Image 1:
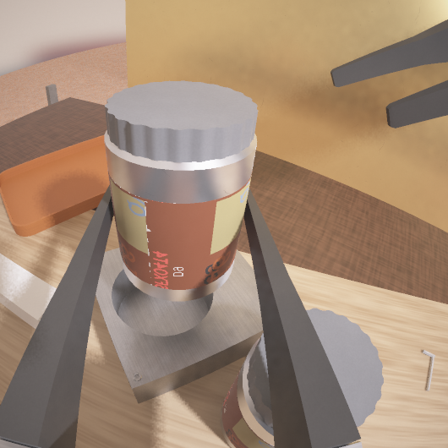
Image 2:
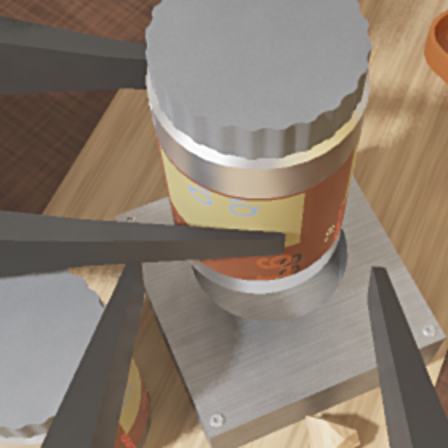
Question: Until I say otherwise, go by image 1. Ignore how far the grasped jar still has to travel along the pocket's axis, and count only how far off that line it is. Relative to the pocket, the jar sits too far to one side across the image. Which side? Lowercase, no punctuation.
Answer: right
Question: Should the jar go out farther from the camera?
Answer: Yes
